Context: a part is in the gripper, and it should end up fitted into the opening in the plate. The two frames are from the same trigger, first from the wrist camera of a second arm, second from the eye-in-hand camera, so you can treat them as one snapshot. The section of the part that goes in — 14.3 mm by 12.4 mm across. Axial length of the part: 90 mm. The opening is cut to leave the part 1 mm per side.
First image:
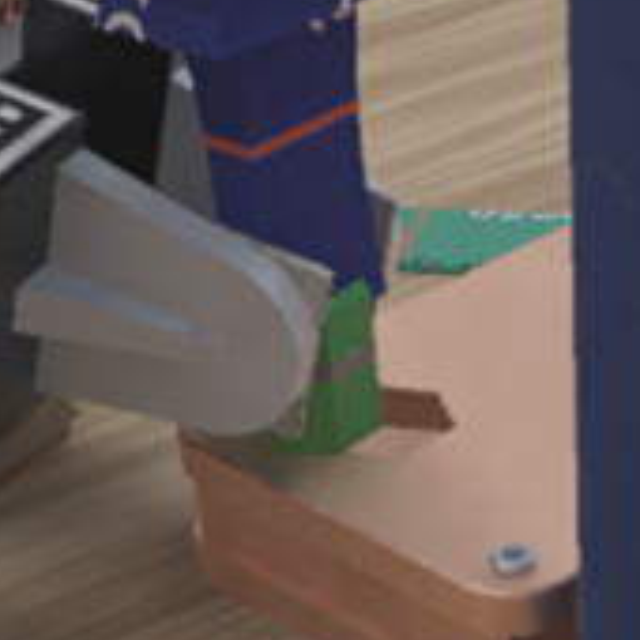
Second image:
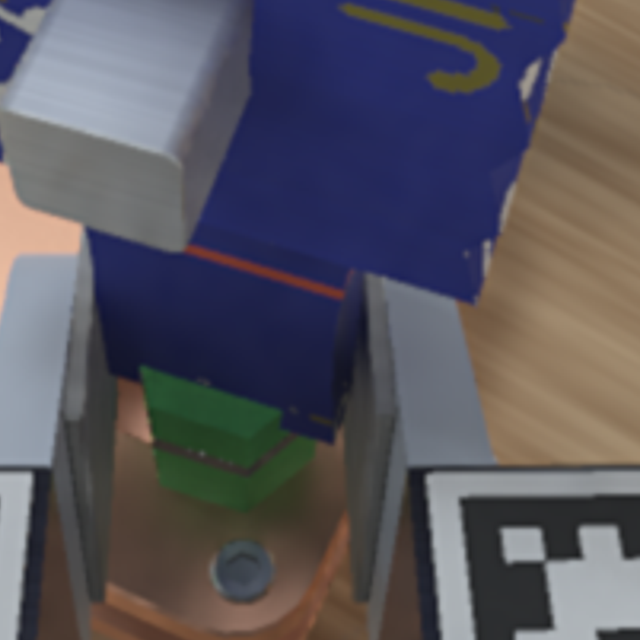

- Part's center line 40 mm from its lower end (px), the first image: x=277, y=78
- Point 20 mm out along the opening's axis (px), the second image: x=176, y=246
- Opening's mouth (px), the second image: x=184, y=364
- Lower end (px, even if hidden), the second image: x=228, y=432
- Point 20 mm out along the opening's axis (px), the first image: x=367, y=255
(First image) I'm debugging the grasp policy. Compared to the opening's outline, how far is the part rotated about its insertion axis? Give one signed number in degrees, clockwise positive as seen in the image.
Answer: -6.2°
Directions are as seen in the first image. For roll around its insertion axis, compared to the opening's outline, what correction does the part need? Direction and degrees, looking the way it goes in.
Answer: Clockwise 6.2°
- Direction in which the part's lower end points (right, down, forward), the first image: [-0.01, 0.79, 0.61]
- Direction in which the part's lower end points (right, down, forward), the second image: [-0.01, 0.41, 0.91]
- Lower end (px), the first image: x=320, y=427
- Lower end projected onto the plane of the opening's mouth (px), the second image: x=228, y=433
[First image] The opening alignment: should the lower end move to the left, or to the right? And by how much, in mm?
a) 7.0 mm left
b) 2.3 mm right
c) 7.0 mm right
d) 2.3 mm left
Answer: c
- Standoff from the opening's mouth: 0.2 mm
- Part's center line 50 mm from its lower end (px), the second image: x=228, y=61
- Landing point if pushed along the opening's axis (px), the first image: x=321, y=428
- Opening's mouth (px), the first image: x=384, y=419
